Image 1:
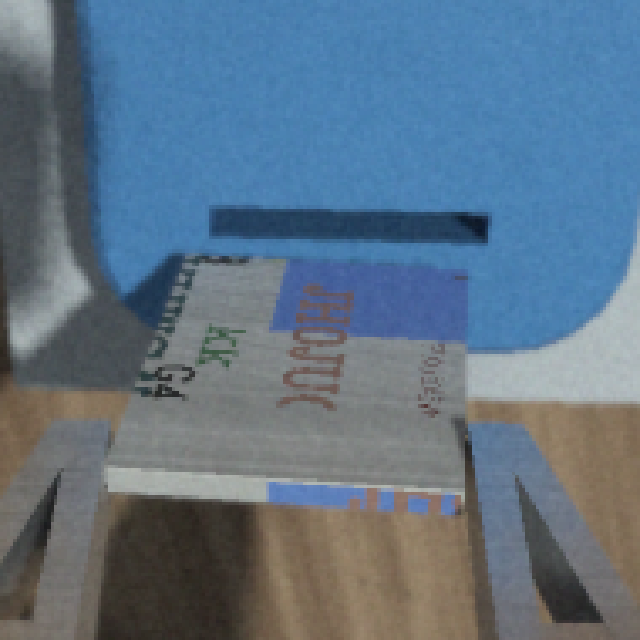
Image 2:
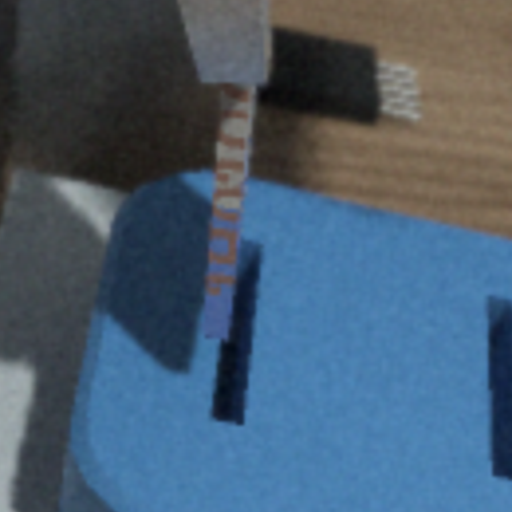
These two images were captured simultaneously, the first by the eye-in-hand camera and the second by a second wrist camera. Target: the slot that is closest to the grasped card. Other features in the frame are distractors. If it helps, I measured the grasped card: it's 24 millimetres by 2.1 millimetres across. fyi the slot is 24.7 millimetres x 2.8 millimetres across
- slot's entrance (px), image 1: (349, 225)
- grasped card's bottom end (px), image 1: (326, 272)
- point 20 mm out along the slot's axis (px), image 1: (351, 314)
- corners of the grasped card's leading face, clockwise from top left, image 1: (187, 253), (468, 269), (466, 291), (188, 275)
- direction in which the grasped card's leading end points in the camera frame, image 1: [0.09, -0.56, 0.83]
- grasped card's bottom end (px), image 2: (225, 258)
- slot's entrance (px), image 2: (238, 326)
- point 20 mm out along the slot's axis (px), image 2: (282, 138)
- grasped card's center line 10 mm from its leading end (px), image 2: (234, 155)
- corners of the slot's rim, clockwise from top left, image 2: (233, 236), (263, 243), (243, 425), (210, 418)
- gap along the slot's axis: 5.6 mm
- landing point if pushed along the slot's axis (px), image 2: (214, 307)
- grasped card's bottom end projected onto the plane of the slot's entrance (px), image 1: (327, 249)
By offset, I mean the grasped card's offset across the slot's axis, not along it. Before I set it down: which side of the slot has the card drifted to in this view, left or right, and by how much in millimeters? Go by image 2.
Left, 2.4 millimeters
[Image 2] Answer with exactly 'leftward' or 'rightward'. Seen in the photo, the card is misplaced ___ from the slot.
leftward
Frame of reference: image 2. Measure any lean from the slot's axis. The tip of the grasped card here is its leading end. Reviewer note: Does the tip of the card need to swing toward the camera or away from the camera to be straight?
The tip needs to swing 4° away from the camera.
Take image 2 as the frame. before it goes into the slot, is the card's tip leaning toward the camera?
yes
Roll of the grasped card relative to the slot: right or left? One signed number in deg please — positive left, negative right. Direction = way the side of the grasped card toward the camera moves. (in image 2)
0
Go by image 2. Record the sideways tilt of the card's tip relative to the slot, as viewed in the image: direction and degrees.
Right, 6°
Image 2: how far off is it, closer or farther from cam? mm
farther, 1.8 mm
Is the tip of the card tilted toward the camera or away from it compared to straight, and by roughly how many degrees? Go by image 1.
Toward the camera, 6°
